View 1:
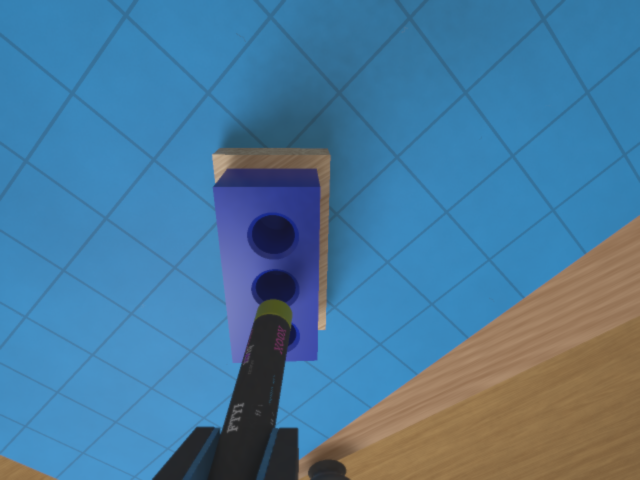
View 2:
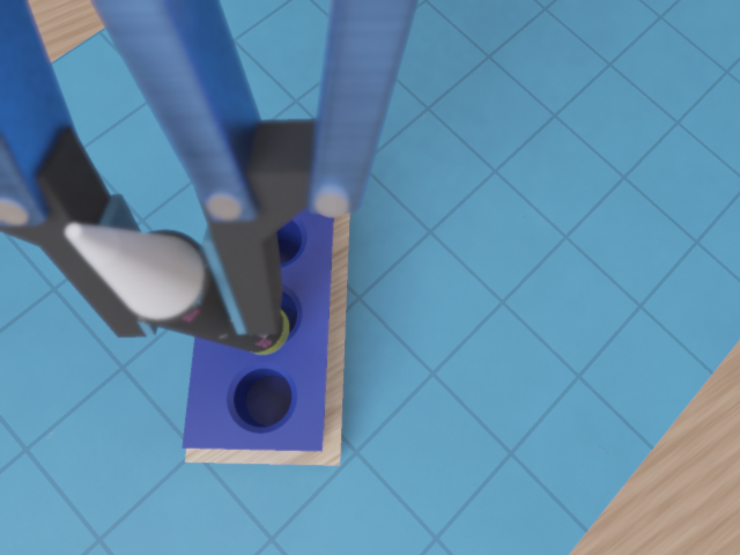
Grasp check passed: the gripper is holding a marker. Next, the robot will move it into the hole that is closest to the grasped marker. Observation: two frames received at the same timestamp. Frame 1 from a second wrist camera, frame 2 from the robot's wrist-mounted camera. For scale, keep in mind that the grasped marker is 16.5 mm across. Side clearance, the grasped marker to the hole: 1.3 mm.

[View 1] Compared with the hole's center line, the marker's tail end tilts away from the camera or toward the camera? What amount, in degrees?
Away, 4 degrees

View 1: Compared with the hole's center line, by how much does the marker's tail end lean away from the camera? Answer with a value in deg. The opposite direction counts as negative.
4

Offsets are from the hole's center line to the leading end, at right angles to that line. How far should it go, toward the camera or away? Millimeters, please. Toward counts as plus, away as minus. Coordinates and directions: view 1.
+6.6 mm

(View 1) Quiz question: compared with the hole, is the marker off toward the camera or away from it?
Away from it

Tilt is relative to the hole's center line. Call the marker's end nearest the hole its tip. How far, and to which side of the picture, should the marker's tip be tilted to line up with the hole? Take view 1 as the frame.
5° to the left

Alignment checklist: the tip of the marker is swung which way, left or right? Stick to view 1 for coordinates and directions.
right
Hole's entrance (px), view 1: (275, 290)
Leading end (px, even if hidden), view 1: (275, 312)
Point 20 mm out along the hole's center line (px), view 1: (272, 315)
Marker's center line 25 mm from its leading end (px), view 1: (265, 353)
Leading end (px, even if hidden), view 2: (264, 329)
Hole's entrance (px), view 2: (268, 314)
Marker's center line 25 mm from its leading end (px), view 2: (245, 319)
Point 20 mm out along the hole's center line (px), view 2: (261, 301)
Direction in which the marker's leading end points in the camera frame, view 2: [0.01, 0.20, 0.98]
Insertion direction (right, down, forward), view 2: [-0.08, 0.26, 0.96]
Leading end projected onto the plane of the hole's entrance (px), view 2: (267, 333)
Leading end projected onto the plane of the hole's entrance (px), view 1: (276, 301)

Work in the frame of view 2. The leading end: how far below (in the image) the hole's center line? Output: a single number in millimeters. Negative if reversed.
6.6
